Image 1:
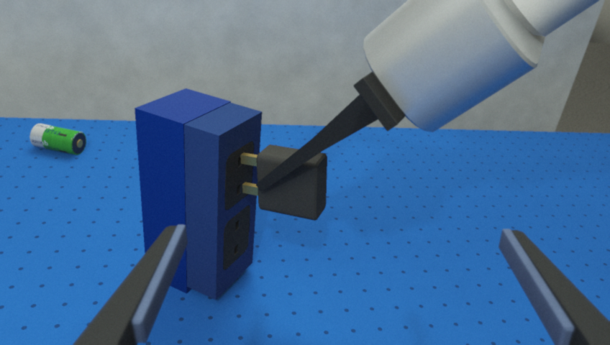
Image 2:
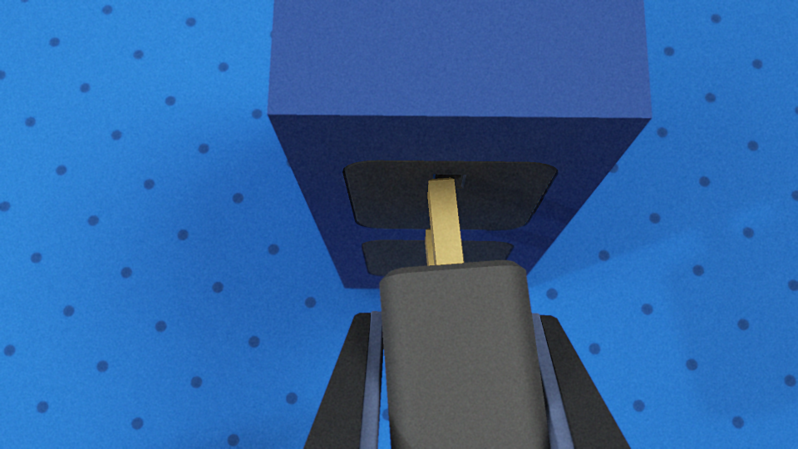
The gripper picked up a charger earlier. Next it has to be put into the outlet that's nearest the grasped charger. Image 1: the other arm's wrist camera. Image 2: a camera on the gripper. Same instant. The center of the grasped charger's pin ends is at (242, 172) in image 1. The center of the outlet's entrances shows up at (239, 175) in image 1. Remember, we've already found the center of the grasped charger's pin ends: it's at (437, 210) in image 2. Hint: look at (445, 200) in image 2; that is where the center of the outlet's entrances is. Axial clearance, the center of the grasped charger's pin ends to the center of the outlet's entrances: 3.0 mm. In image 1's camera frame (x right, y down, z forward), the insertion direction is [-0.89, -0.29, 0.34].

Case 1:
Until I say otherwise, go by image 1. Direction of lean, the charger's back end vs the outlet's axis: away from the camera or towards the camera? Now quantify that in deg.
1° away
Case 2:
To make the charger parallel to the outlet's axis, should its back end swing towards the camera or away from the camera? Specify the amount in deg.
1° towards
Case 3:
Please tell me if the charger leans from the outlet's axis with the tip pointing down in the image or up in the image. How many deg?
8° down
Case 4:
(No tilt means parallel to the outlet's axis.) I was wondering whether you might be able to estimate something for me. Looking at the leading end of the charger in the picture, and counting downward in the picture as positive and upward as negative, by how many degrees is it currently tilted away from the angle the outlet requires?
+8°
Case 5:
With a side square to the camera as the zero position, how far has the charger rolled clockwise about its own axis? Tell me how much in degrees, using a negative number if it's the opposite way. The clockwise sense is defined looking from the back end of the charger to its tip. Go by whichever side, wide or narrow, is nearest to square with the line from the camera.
-29
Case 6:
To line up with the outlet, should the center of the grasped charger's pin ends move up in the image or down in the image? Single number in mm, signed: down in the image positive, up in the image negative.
2.4
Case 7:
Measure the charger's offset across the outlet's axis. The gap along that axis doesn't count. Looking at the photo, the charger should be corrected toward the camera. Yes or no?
No
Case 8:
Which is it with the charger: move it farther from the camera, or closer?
Move it farther from the camera, 3.4 mm.
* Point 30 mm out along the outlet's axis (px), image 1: (278, 189)
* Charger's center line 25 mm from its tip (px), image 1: (276, 179)
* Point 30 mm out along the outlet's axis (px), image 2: (445, 371)
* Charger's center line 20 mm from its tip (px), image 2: (449, 323)
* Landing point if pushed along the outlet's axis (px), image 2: (437, 194)
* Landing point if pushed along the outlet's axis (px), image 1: (238, 171)
